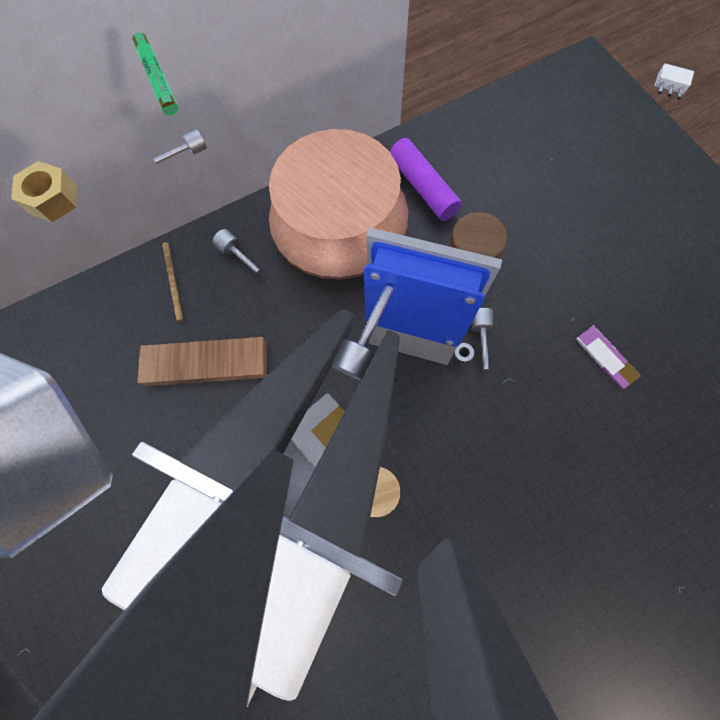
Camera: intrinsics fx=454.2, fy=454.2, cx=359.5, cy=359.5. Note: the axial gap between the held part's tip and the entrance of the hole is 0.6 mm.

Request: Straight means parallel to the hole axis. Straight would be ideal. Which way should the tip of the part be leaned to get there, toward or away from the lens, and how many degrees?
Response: Away from the lens, 9°
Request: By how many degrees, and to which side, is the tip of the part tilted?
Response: 9° to the right
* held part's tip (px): (389, 287)
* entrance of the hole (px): (390, 285)
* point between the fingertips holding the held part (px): (370, 328)
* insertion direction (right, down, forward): [0.29, -0.92, 0.28]
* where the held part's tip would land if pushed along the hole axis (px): (390, 286)
